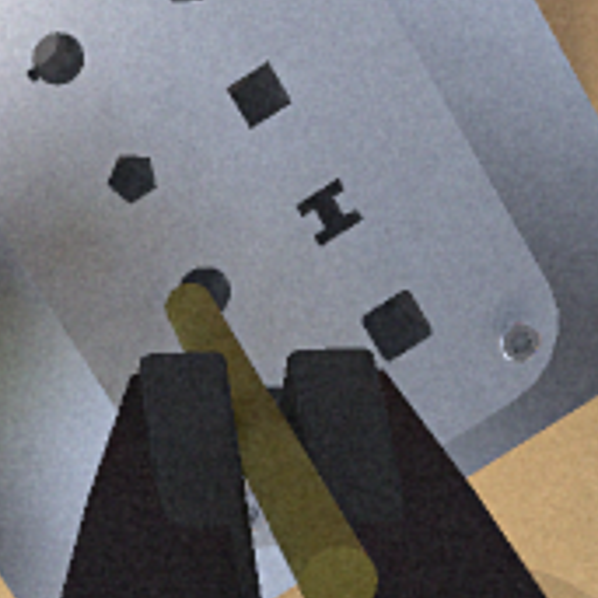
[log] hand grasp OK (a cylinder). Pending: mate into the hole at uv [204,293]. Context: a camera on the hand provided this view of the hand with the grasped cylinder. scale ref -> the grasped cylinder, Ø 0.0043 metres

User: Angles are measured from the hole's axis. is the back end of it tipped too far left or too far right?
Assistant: left
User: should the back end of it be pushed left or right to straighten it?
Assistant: right
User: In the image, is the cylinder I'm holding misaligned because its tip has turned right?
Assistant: Yes
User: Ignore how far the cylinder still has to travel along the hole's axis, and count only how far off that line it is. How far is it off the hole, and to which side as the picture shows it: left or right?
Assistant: 6 mm to the left
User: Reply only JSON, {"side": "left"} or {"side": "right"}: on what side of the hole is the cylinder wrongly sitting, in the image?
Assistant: {"side": "left"}
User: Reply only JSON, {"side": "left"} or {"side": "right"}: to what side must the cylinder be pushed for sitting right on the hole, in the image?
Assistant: {"side": "right"}
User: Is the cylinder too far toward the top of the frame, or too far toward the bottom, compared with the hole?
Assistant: Too far toward the top
